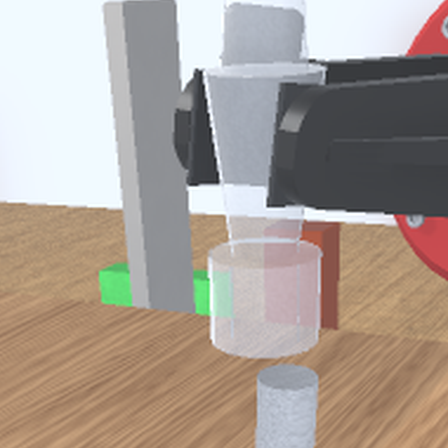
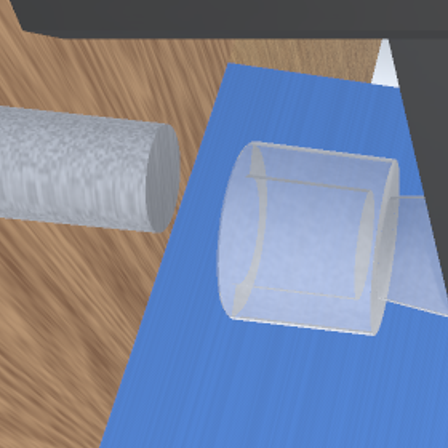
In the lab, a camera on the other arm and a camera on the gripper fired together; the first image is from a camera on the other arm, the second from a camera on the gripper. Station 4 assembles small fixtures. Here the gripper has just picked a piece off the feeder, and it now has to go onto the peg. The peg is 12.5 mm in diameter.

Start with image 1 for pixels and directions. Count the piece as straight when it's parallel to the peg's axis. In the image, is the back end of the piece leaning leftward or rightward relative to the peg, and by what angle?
Leftward, 2°
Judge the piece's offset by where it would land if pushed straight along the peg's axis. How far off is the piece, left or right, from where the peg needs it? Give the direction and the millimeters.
4.9 mm left
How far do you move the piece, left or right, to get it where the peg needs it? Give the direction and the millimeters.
4.9 mm right
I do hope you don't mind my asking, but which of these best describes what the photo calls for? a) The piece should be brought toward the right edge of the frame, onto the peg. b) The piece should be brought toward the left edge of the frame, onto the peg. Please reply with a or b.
a
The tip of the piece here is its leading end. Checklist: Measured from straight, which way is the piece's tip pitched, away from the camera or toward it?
The tip is pitched 2° toward the camera.
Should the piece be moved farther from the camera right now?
Yes
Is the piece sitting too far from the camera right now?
No
